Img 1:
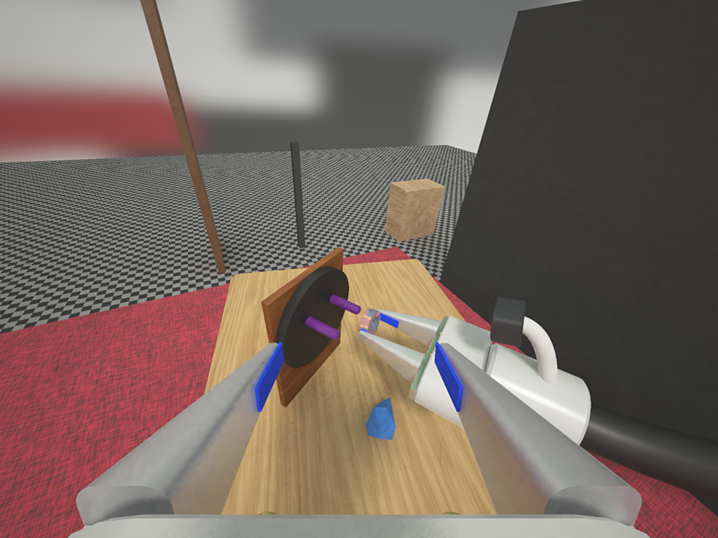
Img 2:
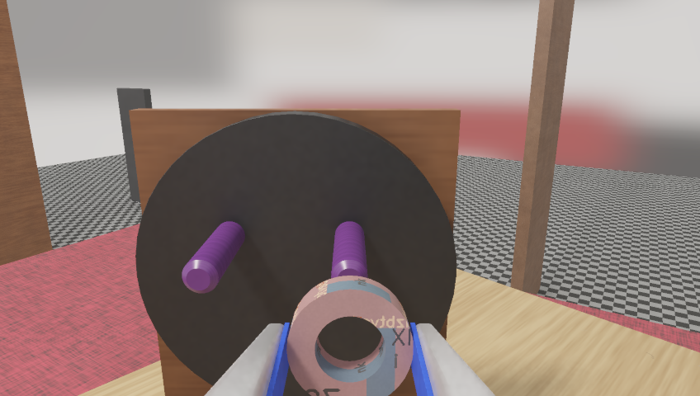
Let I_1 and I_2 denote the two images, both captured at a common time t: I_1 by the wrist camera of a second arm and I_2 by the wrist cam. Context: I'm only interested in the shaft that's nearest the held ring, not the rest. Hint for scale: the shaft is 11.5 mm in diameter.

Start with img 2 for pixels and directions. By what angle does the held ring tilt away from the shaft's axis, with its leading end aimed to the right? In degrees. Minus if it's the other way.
-1
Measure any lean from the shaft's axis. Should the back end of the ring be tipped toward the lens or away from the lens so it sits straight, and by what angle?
Away from the lens, 6°
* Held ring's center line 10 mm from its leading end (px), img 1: (373, 324)
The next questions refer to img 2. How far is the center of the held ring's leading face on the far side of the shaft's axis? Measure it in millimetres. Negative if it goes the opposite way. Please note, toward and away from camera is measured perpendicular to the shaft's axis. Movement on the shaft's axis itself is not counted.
12.1
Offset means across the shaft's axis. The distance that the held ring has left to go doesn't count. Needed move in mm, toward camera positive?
12.1 mm
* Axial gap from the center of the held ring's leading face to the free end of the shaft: 9.6 mm
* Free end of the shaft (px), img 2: (349, 279)
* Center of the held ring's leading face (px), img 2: (349, 331)
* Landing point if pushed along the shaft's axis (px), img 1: (358, 318)
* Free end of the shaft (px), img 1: (359, 311)
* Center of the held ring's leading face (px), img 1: (365, 321)
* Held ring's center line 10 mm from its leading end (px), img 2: (350, 347)
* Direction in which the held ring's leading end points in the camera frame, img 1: [-0.86, -0.24, 0.44]
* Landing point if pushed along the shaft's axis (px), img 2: (349, 314)
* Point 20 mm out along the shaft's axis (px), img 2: (349, 312)
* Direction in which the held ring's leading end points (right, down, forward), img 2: [-0.01, -0.16, 0.99]
